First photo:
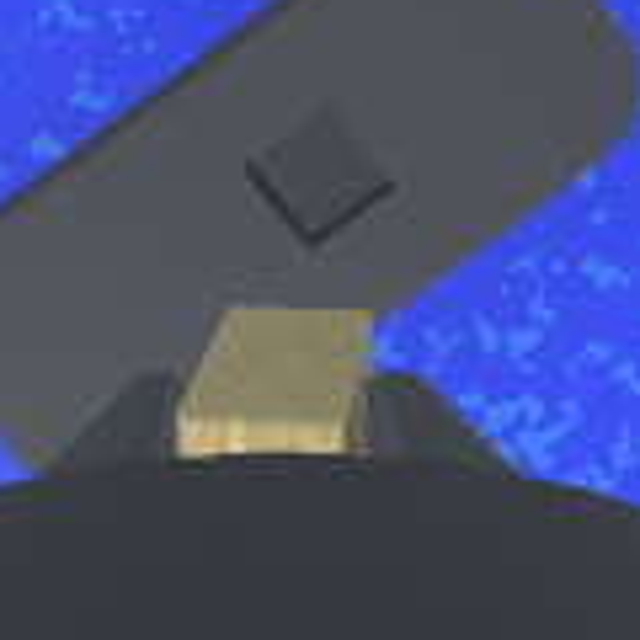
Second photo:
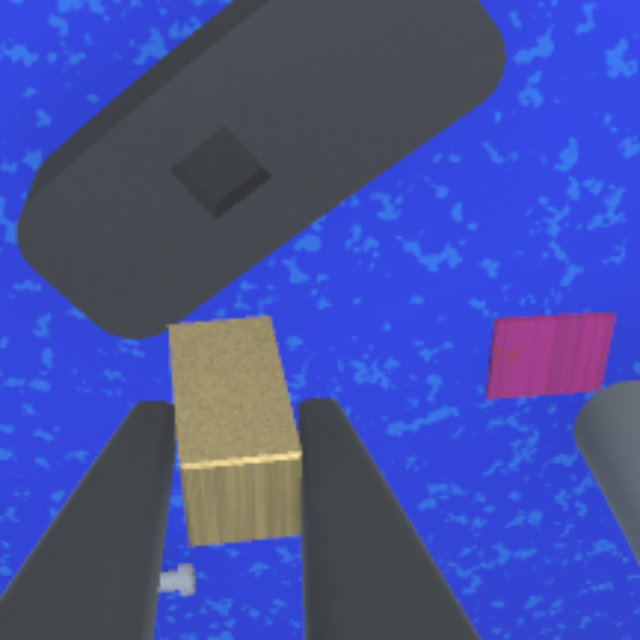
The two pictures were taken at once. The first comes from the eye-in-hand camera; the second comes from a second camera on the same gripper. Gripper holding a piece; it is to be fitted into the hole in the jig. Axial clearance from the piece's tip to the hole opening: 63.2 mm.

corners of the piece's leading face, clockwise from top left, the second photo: [171, 325], [266, 316], [268, 390], [178, 398]
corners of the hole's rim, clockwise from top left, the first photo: [241, 169], [328, 105], [396, 188], [309, 251]
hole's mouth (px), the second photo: [220, 173]
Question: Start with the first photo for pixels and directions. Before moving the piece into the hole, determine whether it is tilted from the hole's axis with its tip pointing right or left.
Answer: right
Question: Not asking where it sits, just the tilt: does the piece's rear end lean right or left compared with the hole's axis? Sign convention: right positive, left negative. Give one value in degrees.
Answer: -4
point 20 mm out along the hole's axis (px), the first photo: [312, 225]
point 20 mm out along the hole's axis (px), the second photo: [221, 220]
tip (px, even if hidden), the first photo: [301, 372]
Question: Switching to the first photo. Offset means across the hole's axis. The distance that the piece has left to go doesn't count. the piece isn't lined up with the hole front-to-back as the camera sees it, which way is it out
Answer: back, away from the camera
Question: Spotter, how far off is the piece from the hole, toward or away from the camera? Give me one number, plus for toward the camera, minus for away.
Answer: -1.2 mm
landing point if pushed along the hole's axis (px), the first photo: [323, 188]
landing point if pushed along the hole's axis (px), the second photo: [216, 167]
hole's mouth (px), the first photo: [318, 179]
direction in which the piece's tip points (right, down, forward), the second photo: [-0.15, -0.62, 0.77]
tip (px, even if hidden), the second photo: [221, 358]
